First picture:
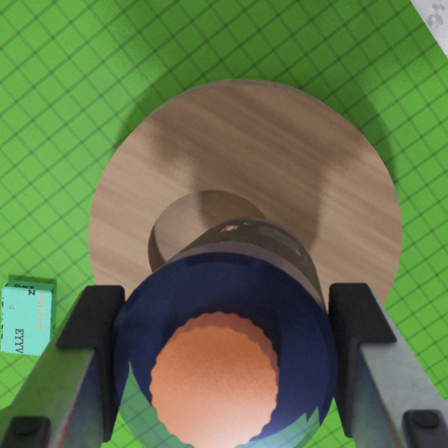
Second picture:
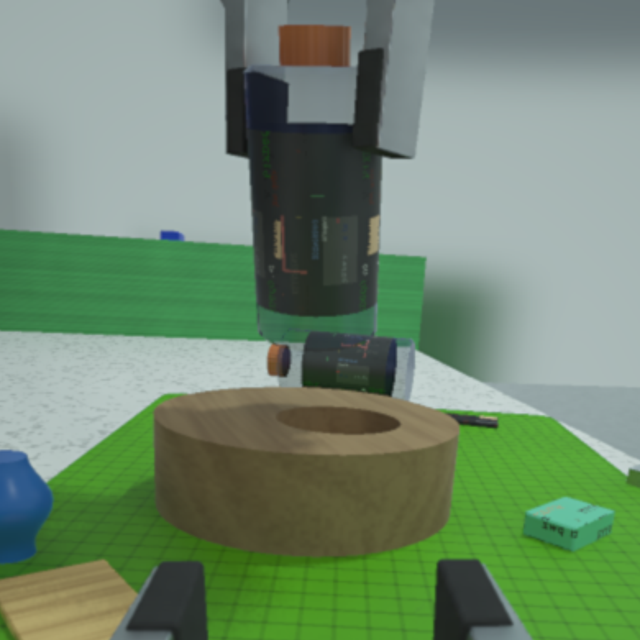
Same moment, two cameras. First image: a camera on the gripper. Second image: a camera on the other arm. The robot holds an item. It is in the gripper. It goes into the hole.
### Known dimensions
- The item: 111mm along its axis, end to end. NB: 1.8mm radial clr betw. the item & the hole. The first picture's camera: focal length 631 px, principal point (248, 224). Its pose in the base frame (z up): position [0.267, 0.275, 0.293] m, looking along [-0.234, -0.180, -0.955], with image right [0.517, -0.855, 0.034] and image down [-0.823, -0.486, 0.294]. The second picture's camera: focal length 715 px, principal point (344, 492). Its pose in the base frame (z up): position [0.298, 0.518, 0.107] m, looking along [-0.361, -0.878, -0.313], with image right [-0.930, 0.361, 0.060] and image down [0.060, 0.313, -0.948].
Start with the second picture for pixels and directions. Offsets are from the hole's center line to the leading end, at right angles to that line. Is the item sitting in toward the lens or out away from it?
out

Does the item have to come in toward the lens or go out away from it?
in

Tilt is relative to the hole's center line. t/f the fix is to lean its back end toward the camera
false
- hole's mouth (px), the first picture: (212, 252)
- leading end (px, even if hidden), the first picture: (249, 284)
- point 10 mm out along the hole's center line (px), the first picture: (211, 260)
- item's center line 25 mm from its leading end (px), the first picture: (244, 298)
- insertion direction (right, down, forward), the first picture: [-0.03, -0.29, 0.96]
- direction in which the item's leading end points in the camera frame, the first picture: [0.07, -0.09, 0.99]
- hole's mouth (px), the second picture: (338, 419)
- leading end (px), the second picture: (317, 332)
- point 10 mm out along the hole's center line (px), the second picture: (339, 396)
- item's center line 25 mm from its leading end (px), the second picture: (316, 273)
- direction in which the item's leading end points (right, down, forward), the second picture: [-0.01, 0.86, 0.52]
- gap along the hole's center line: 35.4 mm
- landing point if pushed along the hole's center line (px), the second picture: (313, 413)
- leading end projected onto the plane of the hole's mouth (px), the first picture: (246, 252)

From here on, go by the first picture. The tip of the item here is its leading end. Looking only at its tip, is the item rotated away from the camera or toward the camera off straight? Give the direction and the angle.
Away from the camera, 12°
